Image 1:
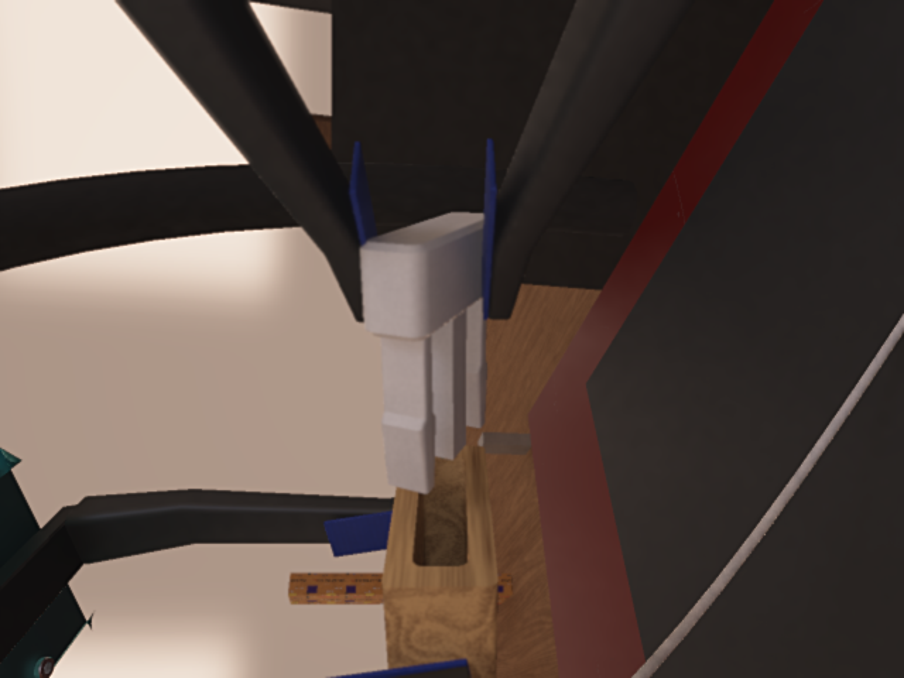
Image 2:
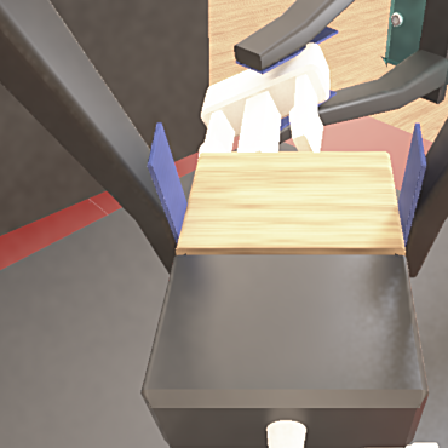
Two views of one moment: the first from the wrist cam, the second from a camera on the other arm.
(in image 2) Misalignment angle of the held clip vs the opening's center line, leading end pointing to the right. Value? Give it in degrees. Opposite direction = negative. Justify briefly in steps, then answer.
Leading end at (256, 169)
30 mm back along its center line: (264, 102)
If it were straight, that would be at (264, 101)
The difference has a component of 0.1 px to the right
At about 3.75 px/mm, that's 0.1 / 3.75 = 0.0 mm
Its back end leans asin(0.0 / 30) = 0° that way
Final answer: 0
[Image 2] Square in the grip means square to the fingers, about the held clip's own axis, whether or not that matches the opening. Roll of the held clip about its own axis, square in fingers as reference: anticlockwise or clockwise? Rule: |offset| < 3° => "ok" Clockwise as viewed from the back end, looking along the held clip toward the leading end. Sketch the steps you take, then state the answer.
Across its leading end, its midline runs from (204, 188) to (312, 148)
Square in the fingers, that would run from (195, 169) to (317, 169)
So it's rolled about 23° clockwise
Final answer: clockwise
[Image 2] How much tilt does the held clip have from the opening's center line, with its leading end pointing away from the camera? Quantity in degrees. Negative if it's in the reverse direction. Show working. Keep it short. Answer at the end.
Leading end at (256, 169)
30 mm back along its center line: (264, 102)
If it were straight, that would be at (264, 101)
The difference has a component of 0.9 px further from the camera
At about 3.46 px/mm, that's 0.9 / 3.46 = 0.3 mm
Its back end leans asin(0.3 / 30) = 1° that way, so its leading end points nearer to the camera
Final answer: -1
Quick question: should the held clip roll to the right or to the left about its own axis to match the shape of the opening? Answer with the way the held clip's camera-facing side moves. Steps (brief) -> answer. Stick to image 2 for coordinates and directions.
Across its leading end, its midline runs from (204, 188) to (312, 148)
Matched to the opening, that would run from (195, 169) to (317, 169)
So it's rolled about 23° to the left
Final answer: right
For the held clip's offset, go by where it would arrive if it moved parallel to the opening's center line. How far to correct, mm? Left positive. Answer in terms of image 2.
-9.1 mm
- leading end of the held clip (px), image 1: (440, 450)
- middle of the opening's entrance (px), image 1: (442, 503)
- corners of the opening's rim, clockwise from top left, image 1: (421, 456), (464, 456), (469, 566), (411, 566)
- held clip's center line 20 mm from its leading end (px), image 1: (439, 350)
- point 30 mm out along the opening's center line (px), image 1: (438, 345)
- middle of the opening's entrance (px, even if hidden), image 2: (295, 184)
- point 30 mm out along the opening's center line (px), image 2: (297, 113)
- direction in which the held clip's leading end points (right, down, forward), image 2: [0.00, 0.75, -0.66]
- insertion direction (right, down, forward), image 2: [0.00, 0.76, -0.65]
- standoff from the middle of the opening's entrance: 5.5 mm
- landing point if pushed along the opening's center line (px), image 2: (254, 183)
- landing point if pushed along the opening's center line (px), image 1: (441, 475)
